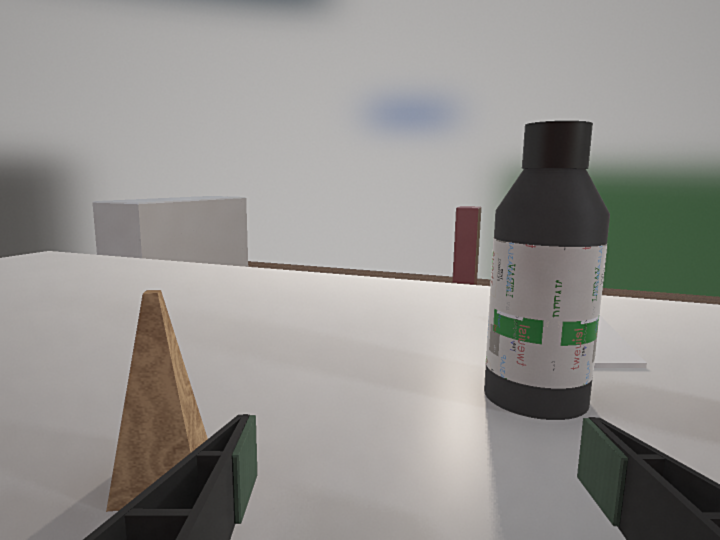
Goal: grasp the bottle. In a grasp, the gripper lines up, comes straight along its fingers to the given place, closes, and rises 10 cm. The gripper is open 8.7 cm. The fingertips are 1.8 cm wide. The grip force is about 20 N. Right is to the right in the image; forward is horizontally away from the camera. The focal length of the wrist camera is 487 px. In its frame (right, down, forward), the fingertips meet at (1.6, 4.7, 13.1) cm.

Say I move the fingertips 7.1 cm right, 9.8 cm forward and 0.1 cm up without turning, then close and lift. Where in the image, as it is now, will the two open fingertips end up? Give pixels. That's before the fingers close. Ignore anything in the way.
(453, 332) and (638, 334)

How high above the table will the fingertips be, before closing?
3.4 cm

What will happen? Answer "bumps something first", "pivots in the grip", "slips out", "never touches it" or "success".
success
